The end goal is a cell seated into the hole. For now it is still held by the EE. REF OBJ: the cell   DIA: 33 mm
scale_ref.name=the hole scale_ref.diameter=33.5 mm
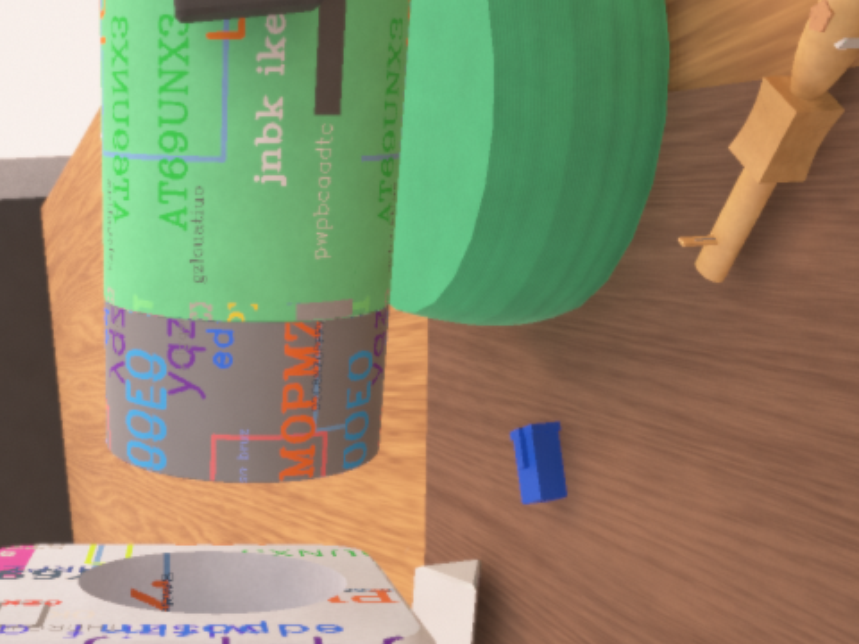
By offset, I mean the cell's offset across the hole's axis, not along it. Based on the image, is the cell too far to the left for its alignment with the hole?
No

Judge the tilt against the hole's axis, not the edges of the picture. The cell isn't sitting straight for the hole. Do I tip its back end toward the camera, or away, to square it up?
Away
